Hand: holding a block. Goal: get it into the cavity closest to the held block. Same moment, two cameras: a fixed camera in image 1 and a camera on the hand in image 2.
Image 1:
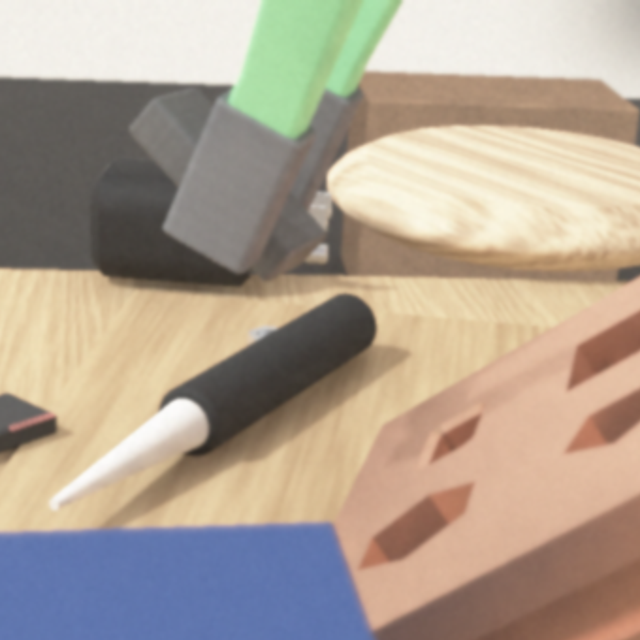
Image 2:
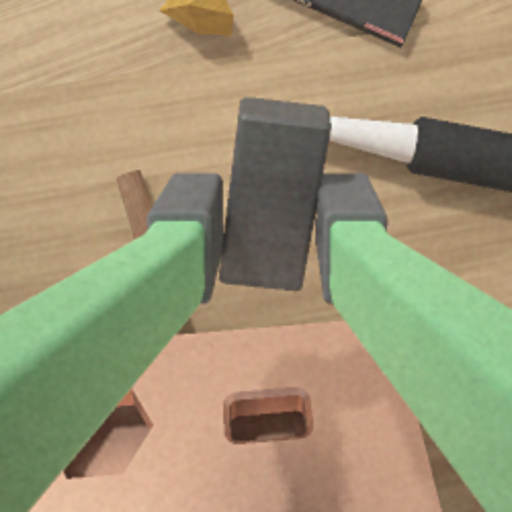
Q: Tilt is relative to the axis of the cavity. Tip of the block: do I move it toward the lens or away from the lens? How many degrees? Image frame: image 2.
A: Away from the lens, 12°
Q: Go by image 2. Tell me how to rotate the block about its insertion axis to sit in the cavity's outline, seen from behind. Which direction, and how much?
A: Counterclockwise, 5 degrees
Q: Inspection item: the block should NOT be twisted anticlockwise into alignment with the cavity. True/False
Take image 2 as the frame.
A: False
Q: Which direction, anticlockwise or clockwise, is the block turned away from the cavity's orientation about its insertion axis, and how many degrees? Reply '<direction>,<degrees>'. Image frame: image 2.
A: clockwise,5
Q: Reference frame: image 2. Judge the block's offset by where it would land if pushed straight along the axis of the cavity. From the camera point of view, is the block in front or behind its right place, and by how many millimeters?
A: Behind, 4.4 mm
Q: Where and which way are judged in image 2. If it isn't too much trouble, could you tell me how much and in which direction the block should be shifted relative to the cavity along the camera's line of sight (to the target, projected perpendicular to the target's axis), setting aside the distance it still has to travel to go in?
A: 4.4 mm toward the camera
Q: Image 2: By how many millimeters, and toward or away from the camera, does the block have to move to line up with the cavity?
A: 4.4 mm toward the camera.
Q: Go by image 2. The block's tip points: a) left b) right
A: a
